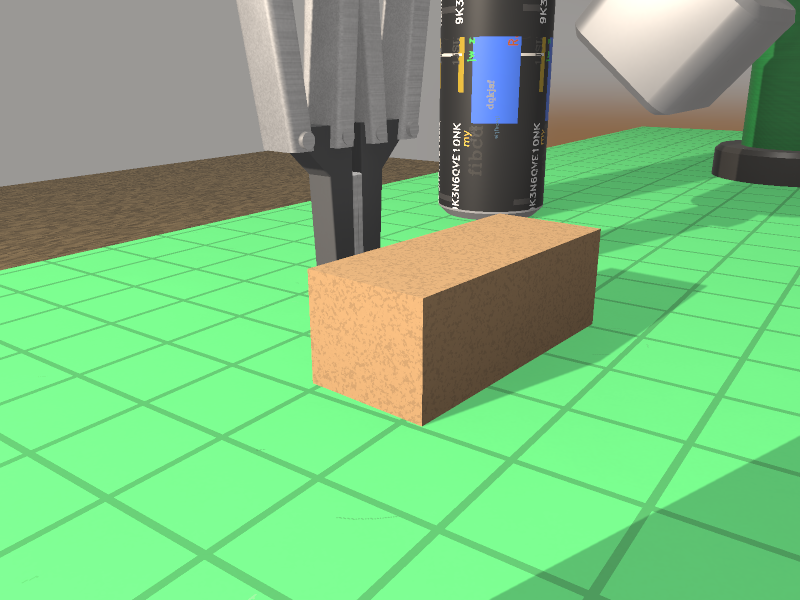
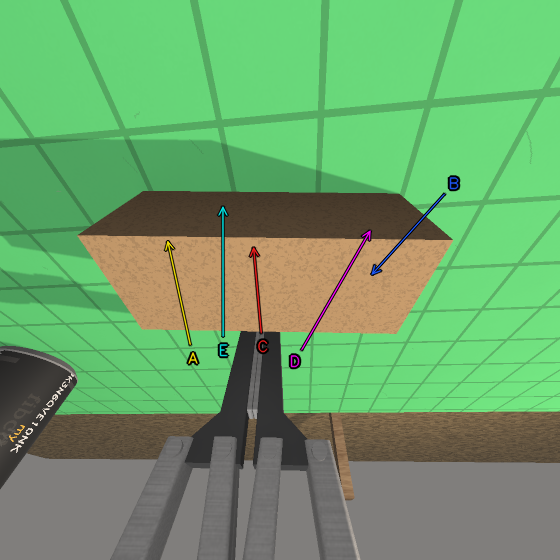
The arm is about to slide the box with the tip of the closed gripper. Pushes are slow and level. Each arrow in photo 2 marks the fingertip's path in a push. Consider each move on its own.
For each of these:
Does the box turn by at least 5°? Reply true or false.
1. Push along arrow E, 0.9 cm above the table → true
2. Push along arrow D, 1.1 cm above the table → true
